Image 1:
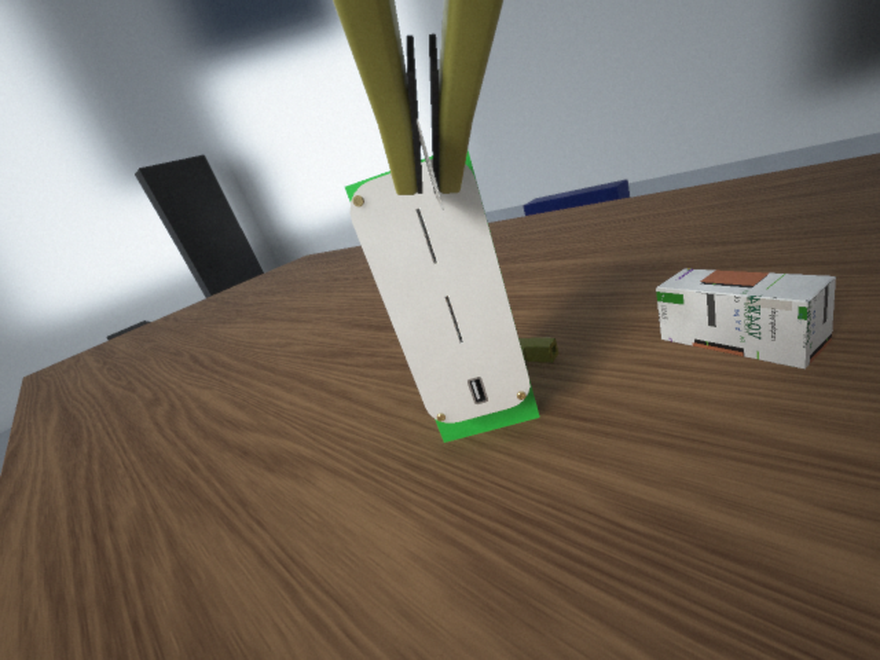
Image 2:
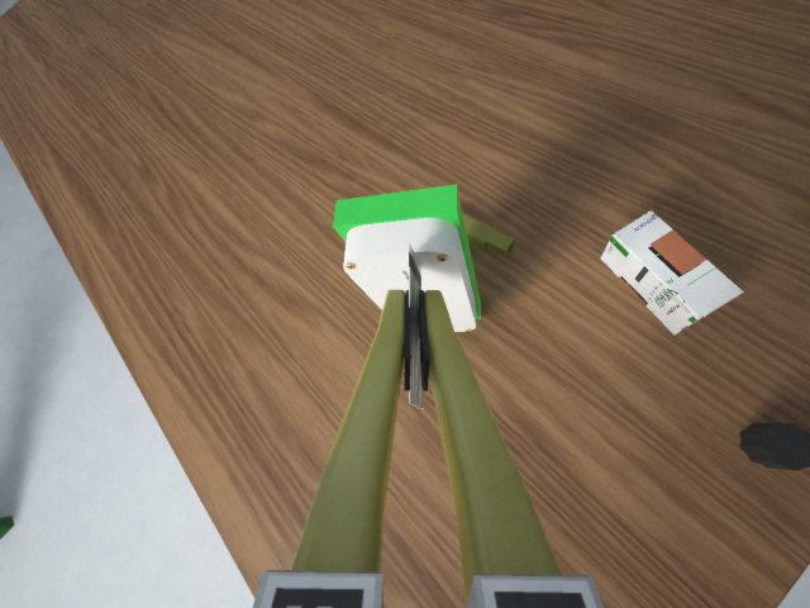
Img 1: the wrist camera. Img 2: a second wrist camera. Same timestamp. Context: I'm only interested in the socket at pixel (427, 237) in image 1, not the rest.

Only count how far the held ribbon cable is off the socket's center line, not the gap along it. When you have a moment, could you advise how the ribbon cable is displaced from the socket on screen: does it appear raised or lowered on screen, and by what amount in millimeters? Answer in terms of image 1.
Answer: Raised, 25.6 mm

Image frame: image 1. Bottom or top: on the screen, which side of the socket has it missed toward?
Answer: top

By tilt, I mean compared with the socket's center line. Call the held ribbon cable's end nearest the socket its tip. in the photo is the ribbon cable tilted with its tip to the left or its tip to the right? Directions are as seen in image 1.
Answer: left

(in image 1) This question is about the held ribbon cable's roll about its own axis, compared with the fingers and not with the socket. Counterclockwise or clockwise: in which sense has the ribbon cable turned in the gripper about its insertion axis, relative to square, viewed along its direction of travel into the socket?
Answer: Counterclockwise

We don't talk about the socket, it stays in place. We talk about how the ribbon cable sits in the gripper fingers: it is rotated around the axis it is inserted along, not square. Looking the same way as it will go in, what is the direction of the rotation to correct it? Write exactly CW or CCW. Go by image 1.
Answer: CW

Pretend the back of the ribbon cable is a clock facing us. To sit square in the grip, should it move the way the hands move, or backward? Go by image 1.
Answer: It should move the way the hands move, 14°.
